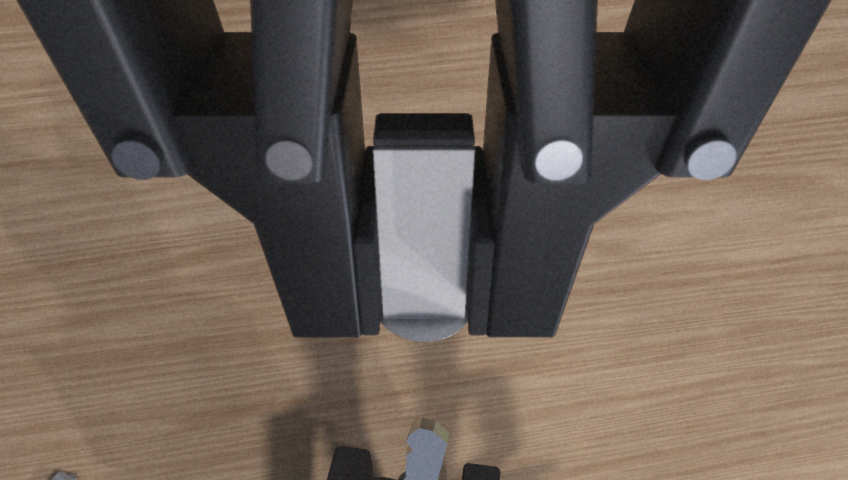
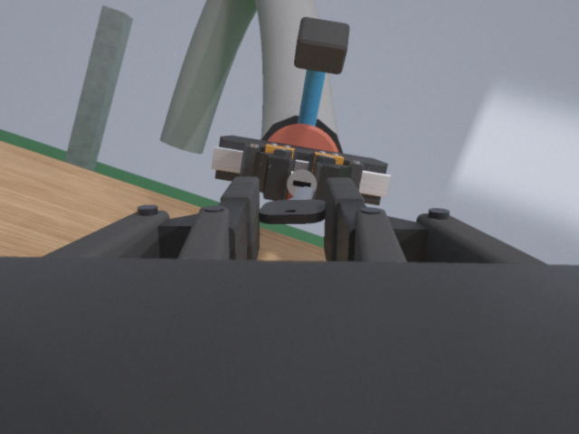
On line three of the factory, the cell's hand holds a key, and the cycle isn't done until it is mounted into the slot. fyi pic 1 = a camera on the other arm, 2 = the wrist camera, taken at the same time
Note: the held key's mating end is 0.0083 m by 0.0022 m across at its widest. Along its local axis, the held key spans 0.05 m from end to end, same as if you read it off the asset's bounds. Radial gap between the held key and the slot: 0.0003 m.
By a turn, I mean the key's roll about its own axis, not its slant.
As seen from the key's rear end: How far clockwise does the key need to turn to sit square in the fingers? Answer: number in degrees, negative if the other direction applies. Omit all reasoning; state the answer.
3
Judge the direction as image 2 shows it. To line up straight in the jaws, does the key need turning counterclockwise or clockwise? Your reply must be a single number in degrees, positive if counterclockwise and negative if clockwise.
-3
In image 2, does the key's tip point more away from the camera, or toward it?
away
